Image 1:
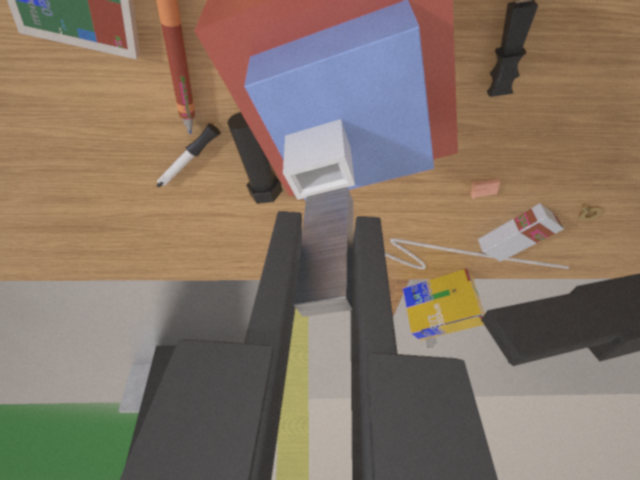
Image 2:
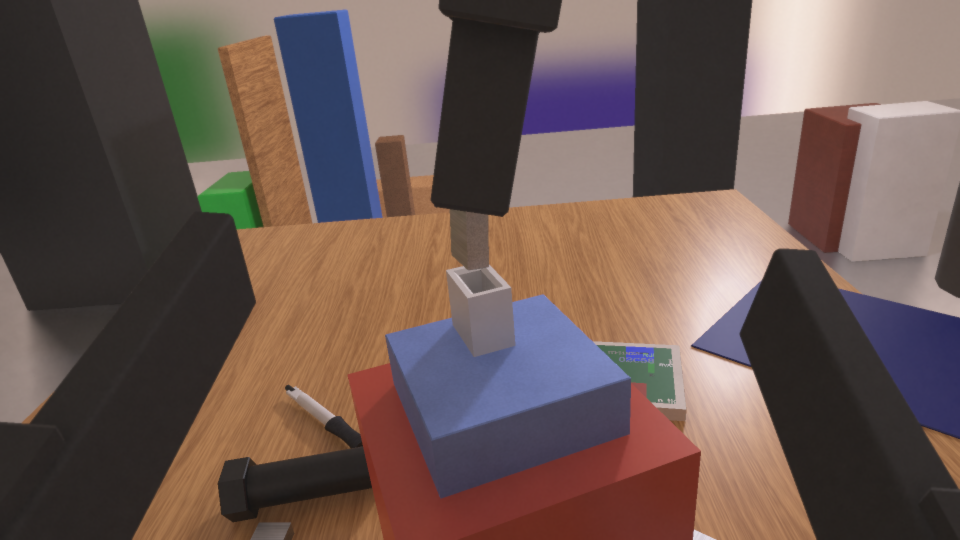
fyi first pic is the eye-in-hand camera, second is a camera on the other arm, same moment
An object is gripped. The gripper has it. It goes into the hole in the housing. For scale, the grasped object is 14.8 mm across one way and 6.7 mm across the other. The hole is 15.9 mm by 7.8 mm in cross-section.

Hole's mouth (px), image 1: [319, 179]
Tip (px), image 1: [329, 198]
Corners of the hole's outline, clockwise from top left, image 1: [294, 177], [338, 165], [344, 181], [302, 192]
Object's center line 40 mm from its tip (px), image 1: [323, 297]
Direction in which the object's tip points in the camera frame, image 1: [0.06, -0.75, 0.66]
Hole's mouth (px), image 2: [477, 278]
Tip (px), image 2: [469, 261]
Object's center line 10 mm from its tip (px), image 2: [468, 230]
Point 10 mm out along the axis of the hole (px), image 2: [474, 249]
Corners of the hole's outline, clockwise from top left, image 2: [457, 271], [480, 266], [497, 285], [474, 291]
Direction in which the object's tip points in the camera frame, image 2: [0.02, 0.93, 0.36]
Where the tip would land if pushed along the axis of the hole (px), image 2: [472, 283]
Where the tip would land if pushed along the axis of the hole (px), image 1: [329, 182]
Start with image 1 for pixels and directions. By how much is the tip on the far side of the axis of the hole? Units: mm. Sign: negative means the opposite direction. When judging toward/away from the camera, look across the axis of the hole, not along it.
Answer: 1.9
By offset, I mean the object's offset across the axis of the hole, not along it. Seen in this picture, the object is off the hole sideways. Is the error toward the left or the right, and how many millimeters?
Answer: Toward the right, 3.3 mm
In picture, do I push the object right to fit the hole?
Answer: No
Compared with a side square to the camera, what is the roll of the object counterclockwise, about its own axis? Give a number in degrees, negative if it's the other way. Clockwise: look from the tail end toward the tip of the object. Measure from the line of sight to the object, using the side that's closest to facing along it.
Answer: 22
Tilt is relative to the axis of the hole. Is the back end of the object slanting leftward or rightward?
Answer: It slants leftward.
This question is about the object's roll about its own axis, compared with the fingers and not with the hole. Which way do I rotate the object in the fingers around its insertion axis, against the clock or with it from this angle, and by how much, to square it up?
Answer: With the clock, 22°
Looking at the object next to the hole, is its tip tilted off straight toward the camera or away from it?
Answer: Its tip is tilted off away from the camera.
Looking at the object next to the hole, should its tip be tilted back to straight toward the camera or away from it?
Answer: Its tip should be tilted back toward the camera.
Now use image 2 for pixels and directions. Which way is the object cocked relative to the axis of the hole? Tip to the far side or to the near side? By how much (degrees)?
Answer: Near side, 5°
